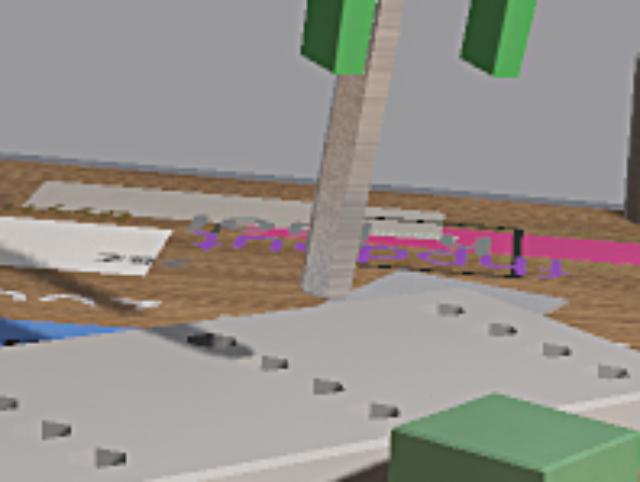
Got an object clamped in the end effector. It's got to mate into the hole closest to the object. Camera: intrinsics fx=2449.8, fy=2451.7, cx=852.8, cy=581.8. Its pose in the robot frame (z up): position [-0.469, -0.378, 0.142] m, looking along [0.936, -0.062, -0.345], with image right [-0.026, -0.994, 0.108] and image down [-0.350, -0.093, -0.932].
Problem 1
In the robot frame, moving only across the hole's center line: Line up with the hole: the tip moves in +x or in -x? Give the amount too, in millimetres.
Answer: -x, 1.7 mm

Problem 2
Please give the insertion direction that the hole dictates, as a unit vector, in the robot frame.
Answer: [0.00, 0.00, -1.00]

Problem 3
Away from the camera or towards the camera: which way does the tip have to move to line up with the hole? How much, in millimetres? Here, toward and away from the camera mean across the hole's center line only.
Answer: Towards, 1.6 mm

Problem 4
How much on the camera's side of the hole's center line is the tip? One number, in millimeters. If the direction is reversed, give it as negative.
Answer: -1.6

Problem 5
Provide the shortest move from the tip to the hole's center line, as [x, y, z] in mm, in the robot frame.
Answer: [-1.7, 0.3, 0.0]

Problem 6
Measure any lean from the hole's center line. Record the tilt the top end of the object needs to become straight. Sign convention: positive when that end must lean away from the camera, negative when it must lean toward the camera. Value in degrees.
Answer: 5°

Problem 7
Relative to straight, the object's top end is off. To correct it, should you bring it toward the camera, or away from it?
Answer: away

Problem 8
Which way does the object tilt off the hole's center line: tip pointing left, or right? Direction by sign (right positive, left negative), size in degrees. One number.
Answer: -8

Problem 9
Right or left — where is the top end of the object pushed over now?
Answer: It is pushed over to the right.
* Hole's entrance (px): (317, 386)
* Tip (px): (323, 291)
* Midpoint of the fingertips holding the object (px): (412, 66)
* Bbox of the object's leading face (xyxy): [302, 283, 345, 299]
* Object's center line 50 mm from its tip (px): (374, 14)
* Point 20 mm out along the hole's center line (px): (321, 276)
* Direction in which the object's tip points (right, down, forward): [-0.26, 0.88, 0.40]

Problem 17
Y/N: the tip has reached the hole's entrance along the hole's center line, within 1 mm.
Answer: No
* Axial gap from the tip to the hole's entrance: 17.0 mm
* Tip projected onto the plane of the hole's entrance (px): (320, 384)
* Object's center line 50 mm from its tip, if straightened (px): (333, 3)
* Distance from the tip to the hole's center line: 1.7 mm
